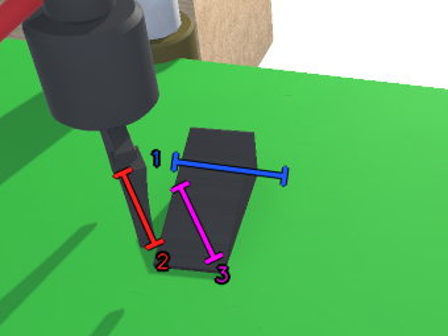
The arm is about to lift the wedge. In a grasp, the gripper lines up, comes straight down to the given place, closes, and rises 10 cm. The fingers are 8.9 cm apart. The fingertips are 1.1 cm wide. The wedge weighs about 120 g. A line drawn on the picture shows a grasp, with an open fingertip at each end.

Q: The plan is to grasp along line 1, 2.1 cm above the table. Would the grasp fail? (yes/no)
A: no
